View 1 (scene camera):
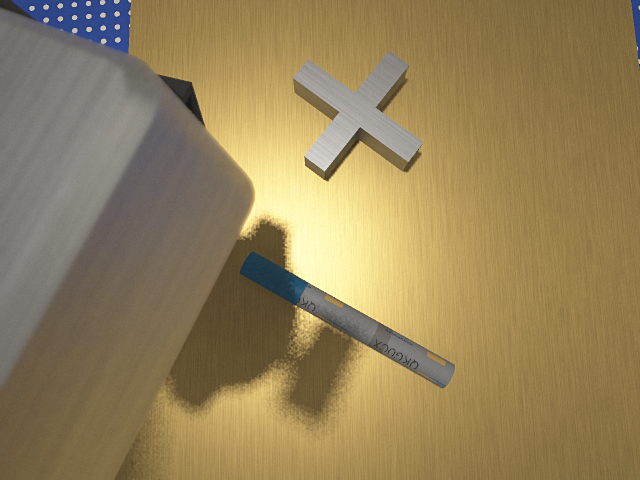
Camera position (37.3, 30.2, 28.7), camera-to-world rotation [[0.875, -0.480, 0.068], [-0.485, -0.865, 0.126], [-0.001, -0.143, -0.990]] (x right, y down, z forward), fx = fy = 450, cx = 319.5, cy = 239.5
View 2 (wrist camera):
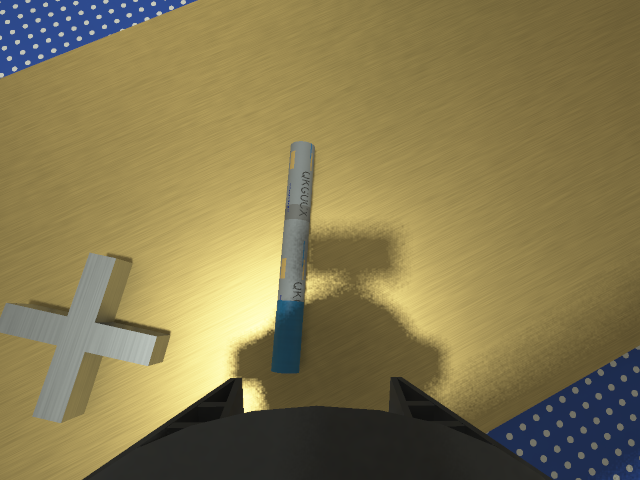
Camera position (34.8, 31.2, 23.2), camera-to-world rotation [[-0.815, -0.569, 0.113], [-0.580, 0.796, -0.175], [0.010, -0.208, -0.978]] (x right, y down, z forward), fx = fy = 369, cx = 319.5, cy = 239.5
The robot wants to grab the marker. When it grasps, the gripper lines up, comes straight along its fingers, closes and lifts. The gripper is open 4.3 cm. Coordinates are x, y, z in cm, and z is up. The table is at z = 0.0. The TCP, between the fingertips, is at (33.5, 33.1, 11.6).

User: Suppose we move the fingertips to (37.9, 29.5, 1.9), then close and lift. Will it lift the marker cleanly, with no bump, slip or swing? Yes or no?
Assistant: No

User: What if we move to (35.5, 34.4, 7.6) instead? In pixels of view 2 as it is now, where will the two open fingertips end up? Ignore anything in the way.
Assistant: (201, 373) and (308, 373)

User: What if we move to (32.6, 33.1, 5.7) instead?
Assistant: (283, 381) and (379, 381)

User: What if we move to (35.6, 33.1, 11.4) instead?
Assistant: (187, 353) and (328, 352)

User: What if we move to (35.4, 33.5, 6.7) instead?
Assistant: (222, 354) and (322, 354)
